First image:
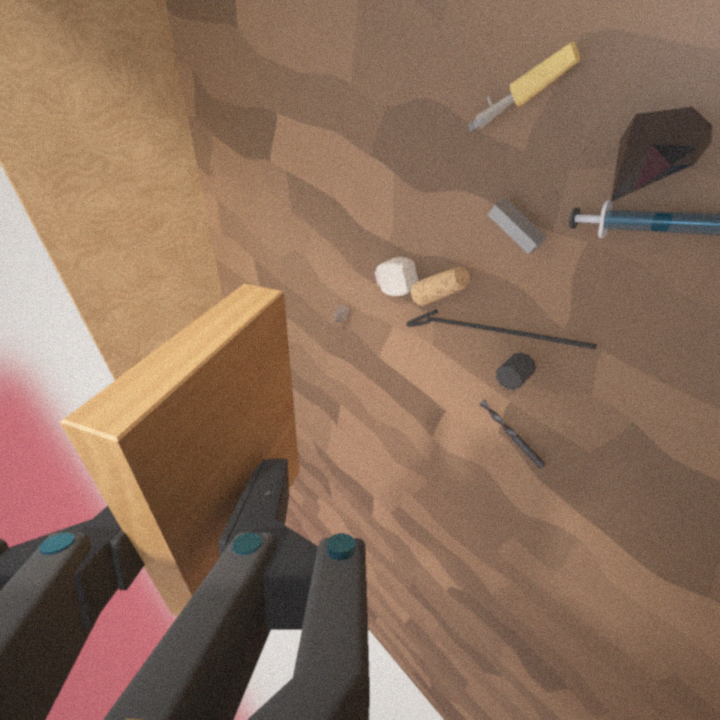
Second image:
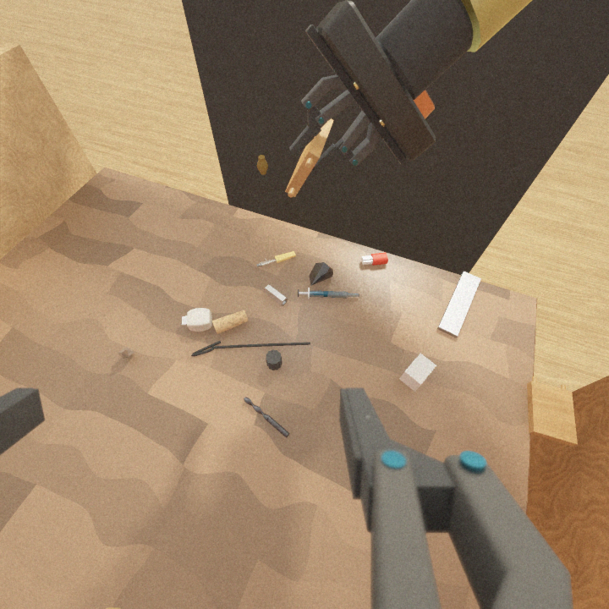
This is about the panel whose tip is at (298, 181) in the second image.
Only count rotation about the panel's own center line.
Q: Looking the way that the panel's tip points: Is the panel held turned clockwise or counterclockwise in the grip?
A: clockwise

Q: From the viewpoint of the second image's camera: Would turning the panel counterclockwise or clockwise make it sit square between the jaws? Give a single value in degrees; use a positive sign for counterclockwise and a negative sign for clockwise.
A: -19

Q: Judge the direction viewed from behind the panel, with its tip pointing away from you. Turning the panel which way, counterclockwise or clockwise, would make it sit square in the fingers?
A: counterclockwise

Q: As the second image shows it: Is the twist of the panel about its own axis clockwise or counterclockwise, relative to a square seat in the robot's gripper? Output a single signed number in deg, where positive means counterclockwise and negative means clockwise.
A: 19
